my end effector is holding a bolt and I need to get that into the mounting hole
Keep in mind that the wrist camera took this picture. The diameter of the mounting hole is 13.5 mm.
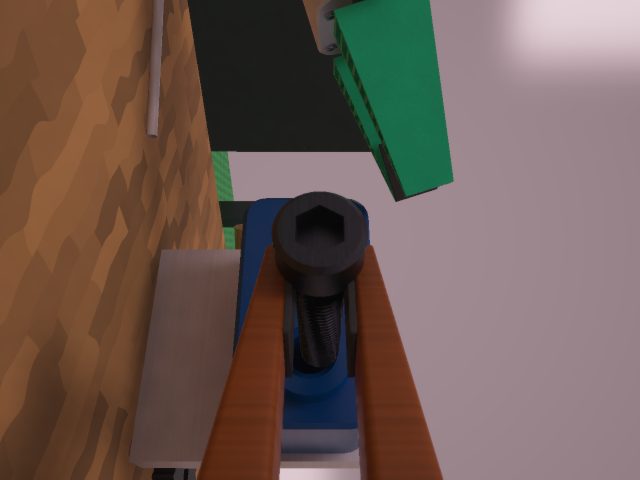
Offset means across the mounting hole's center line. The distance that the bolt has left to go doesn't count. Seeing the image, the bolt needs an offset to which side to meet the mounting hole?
The left

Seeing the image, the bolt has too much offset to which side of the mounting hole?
The right
